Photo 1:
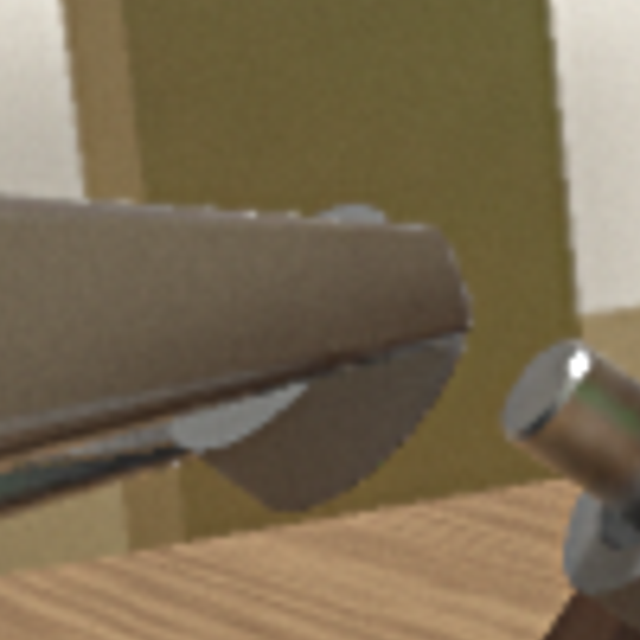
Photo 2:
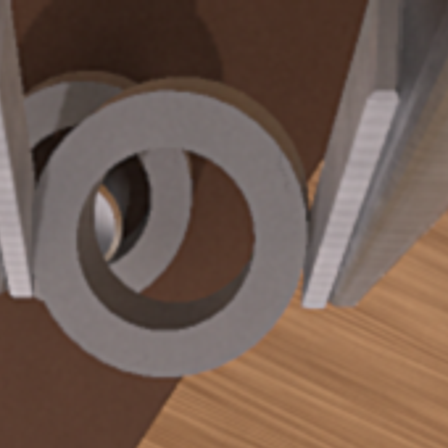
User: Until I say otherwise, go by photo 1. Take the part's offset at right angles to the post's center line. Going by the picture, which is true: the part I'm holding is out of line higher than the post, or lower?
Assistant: lower
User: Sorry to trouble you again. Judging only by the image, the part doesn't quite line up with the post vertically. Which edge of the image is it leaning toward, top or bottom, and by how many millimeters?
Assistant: Bottom, 9.7 mm
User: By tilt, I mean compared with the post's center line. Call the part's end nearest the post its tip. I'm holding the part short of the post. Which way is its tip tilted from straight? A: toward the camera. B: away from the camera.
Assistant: B
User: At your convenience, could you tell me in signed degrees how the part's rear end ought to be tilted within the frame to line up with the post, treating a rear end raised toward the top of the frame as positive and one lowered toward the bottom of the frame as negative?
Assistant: -3.3°
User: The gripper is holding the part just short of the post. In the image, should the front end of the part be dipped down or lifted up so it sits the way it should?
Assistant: up
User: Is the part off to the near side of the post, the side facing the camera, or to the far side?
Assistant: far
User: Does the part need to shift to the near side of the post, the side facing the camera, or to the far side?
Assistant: near
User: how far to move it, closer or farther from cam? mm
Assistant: closer, 8.0 mm
